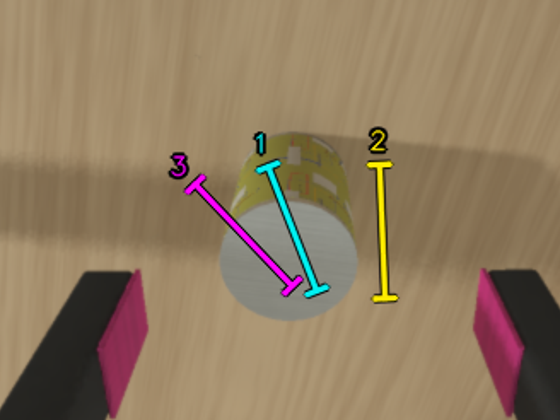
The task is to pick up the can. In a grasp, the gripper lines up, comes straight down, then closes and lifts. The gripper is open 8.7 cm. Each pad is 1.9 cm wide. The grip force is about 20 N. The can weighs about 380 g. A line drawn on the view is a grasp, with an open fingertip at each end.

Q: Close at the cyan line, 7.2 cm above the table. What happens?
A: It's held firmly, and lifts cleanly.
